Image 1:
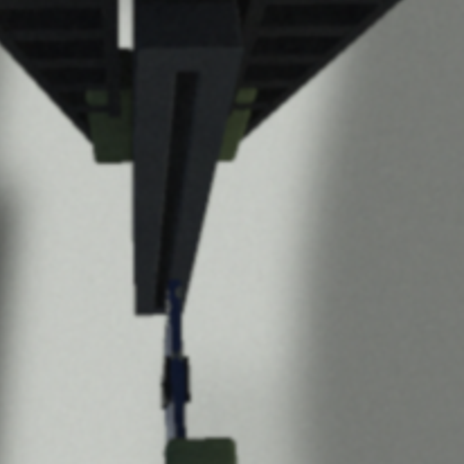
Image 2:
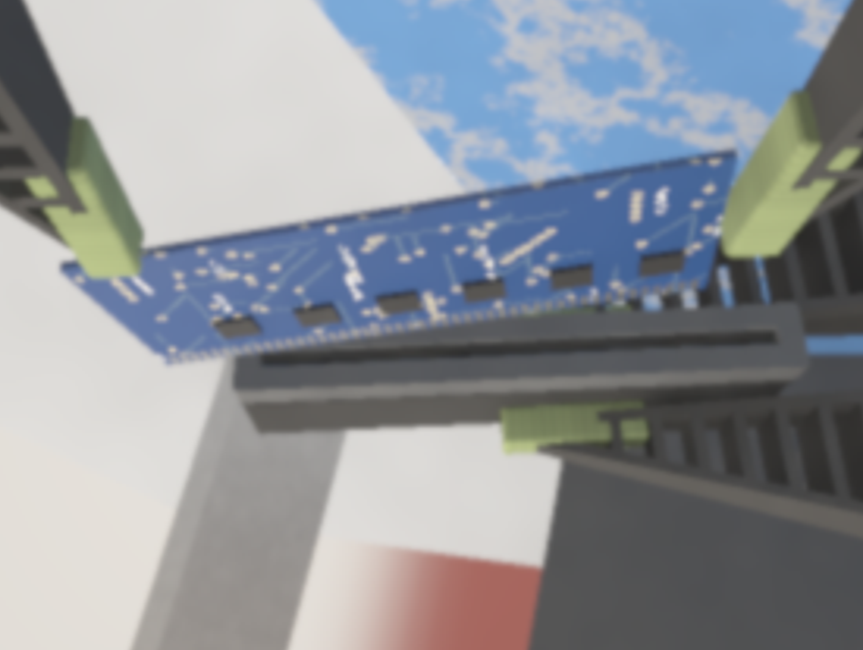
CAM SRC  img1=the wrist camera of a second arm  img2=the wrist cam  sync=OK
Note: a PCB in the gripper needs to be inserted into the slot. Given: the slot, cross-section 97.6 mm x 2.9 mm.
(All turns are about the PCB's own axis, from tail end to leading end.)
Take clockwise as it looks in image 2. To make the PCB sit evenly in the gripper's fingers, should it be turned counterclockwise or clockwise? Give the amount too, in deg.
2.2° clockwise
